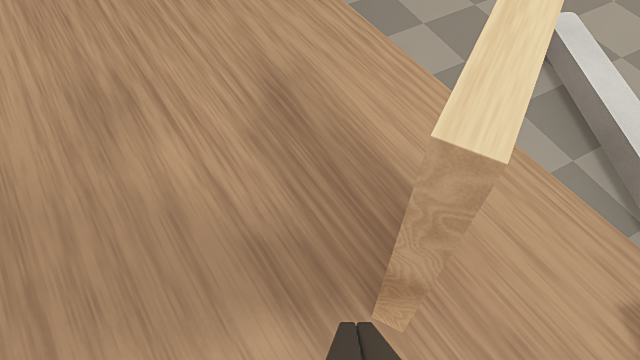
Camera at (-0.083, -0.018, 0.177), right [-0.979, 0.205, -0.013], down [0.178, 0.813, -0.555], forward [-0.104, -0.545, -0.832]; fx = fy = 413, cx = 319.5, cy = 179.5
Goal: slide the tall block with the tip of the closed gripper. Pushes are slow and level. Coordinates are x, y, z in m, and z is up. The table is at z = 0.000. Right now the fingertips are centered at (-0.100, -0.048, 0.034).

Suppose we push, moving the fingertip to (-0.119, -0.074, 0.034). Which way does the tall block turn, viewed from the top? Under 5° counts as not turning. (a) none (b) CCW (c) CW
c
